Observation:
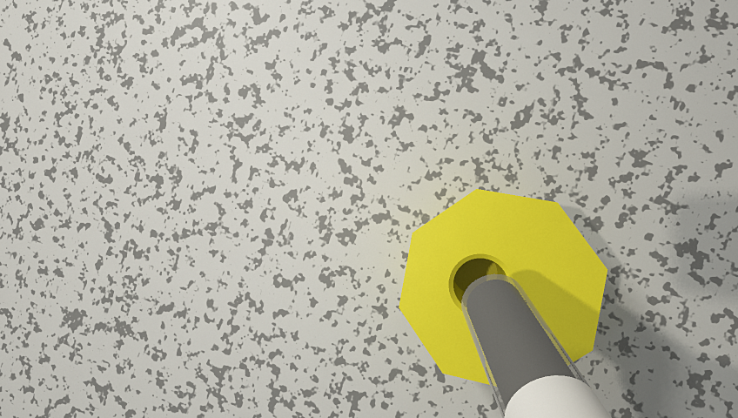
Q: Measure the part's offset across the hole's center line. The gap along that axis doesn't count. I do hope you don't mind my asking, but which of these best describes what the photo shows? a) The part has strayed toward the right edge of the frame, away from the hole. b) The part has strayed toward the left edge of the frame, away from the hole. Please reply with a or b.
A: a

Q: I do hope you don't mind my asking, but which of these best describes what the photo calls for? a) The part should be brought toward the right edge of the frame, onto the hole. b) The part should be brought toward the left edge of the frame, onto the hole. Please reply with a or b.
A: b

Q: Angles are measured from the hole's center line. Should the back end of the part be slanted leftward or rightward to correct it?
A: It should be slanted leftward.

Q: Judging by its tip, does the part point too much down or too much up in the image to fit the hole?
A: up
